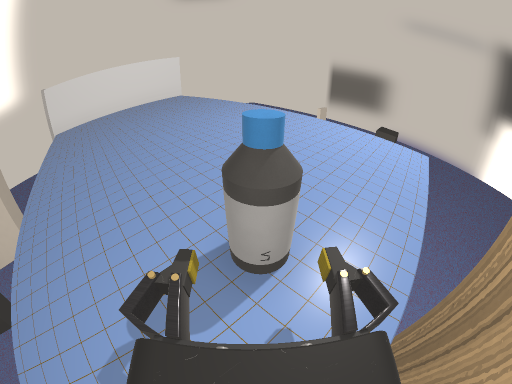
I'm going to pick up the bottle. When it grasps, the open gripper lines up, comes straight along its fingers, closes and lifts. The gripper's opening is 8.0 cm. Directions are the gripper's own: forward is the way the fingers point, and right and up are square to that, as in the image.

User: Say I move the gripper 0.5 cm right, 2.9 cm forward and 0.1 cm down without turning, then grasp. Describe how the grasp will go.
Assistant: A finger catches its edge, and pushes it aside.

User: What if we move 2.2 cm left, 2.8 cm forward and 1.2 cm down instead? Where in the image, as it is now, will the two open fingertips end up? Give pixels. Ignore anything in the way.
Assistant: (179, 236) and (280, 237)

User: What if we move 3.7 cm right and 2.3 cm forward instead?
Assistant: (254, 231) and (356, 227)
